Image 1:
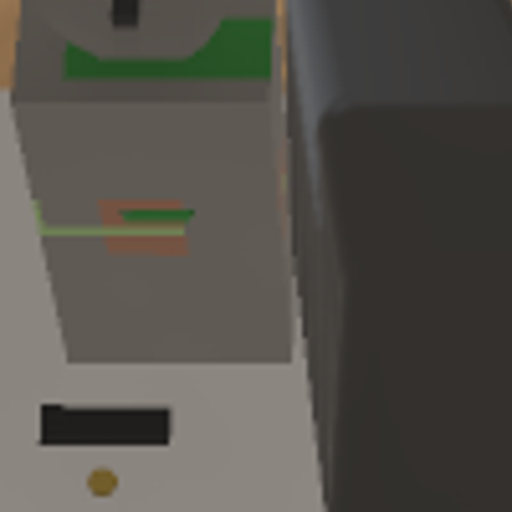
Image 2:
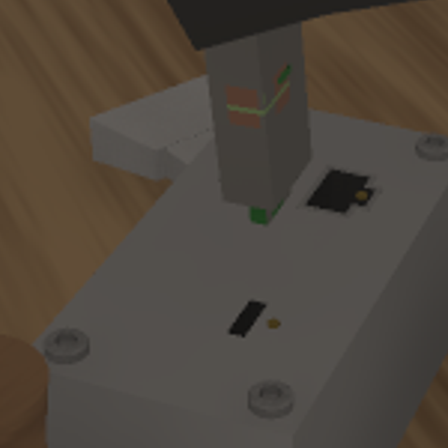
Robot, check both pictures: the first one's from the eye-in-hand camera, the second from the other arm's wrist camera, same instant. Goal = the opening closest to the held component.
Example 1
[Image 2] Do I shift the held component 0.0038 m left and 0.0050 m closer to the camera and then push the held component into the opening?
Not yet. Swing the held component's rear end 4° right, pivoting on its leading end. Then make that move, and guide it straight in.
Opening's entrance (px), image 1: (105, 425)
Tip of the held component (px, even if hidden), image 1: (189, 345)
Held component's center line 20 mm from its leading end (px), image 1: (165, 185)
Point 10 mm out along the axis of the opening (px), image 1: (100, 366)
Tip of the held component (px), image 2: (271, 208)
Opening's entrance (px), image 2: (247, 318)
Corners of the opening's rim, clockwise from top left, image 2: (250, 299), (268, 303), (244, 337), (226, 332)
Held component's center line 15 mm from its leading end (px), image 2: (262, 122)
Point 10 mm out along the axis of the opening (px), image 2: (246, 264)
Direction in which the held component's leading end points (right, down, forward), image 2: [0.05, 0.78, 0.62]
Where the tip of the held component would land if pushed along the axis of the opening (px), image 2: (271, 298)
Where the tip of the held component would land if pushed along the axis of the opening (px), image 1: (192, 446)
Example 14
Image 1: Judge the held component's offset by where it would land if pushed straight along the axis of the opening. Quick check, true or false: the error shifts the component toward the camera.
True
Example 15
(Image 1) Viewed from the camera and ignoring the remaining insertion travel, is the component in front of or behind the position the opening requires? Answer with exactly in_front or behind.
in_front
